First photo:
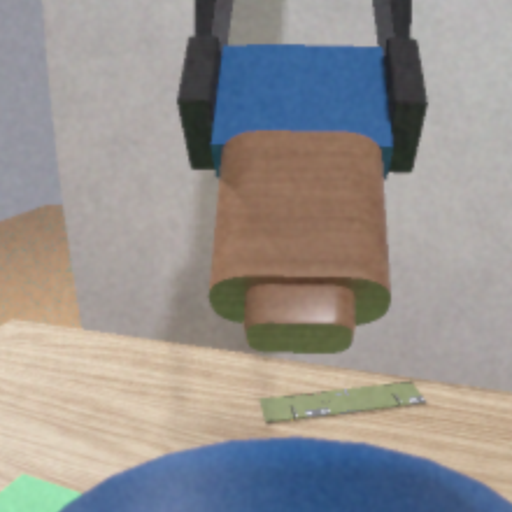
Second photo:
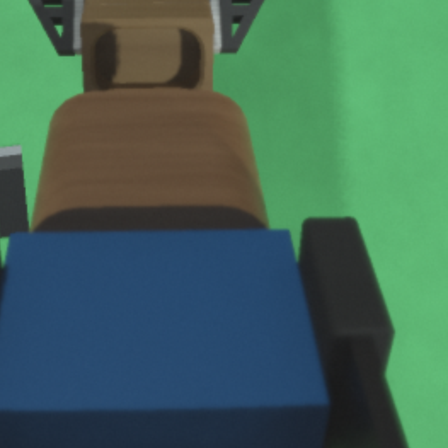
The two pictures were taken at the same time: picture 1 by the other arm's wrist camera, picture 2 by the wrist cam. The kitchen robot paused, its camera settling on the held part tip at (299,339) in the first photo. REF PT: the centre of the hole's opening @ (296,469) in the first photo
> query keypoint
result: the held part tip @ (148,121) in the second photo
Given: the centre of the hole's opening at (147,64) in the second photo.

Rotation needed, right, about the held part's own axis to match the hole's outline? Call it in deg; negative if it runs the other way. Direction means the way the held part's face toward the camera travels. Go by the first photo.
0

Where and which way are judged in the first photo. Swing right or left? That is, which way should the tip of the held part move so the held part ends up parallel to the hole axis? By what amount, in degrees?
0°
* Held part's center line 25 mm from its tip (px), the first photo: (300,235)
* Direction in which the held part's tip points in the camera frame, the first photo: [-0.03, 0.92, -0.40]
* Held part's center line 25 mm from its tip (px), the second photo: (149,190)
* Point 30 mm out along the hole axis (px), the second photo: (148,129)
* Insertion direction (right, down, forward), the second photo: [-0.03, -0.59, 0.81]
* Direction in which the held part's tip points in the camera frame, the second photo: [-0.03, -0.59, 0.81]
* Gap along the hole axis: 0.0268 m
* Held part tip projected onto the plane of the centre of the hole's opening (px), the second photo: (147,64)
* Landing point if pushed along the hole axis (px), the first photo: (296,469)
